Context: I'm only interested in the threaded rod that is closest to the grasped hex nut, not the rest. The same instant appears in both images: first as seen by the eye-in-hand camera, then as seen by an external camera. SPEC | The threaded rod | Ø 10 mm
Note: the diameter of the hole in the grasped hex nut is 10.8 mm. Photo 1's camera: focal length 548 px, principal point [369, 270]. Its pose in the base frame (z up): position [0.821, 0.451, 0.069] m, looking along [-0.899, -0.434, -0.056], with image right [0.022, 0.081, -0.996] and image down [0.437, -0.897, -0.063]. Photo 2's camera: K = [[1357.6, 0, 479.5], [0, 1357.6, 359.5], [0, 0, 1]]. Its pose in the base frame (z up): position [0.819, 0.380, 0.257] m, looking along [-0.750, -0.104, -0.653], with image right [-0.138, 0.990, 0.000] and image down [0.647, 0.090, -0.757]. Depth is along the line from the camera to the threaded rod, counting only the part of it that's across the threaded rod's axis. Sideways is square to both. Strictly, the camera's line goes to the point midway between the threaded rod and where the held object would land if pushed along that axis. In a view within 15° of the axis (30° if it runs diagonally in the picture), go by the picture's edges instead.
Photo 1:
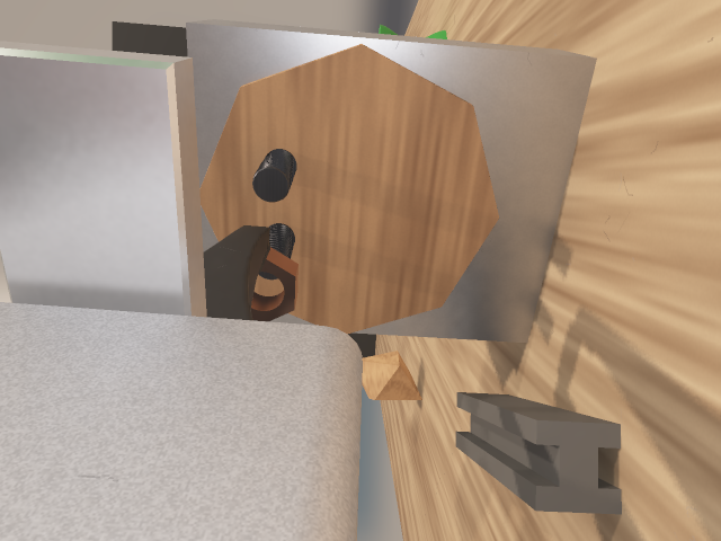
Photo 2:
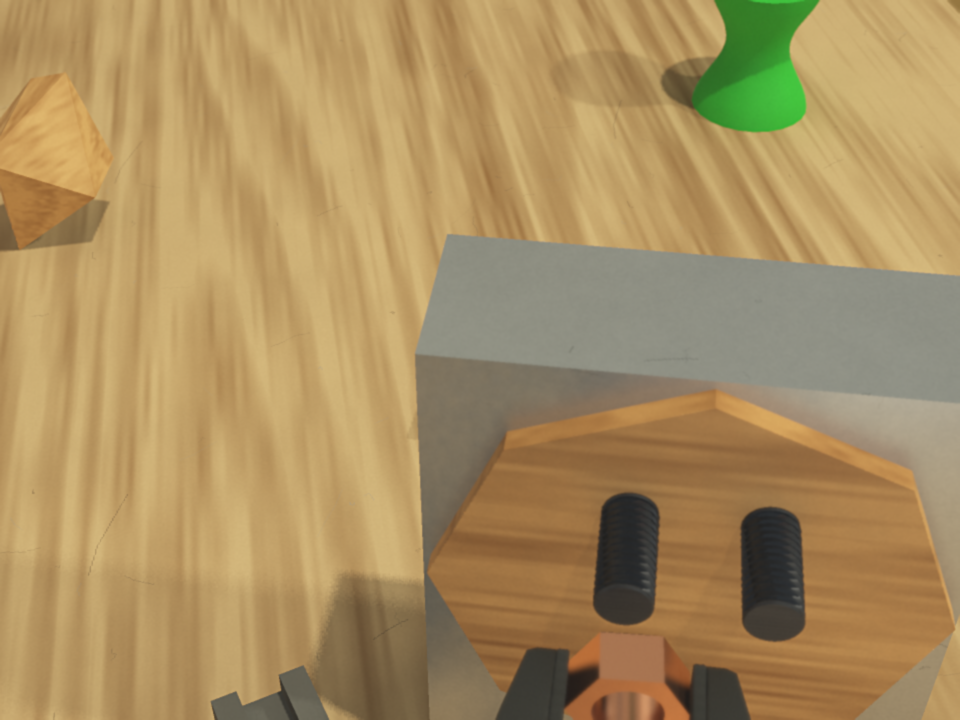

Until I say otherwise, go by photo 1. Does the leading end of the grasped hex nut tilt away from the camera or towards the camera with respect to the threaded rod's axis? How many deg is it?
away, 3°
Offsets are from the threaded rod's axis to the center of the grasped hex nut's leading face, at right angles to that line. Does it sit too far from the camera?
No.
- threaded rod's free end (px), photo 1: [270, 265]
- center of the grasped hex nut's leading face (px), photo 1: [267, 277]
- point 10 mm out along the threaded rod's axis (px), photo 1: [265, 281]
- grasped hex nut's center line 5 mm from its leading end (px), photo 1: [264, 285]
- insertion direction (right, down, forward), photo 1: [-0.02, -0.44, 0.90]
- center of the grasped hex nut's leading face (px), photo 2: [627, 665]
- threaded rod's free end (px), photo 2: [623, 606]
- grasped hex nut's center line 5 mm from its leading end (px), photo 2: [627, 693]
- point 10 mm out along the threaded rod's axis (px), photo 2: [619, 658]
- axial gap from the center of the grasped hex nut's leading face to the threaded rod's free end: 11 mm
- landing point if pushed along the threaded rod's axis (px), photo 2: [631, 610]
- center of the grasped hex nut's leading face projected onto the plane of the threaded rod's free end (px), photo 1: [273, 260]
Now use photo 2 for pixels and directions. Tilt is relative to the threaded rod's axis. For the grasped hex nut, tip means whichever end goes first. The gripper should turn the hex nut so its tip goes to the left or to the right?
So the tip goes to the right.
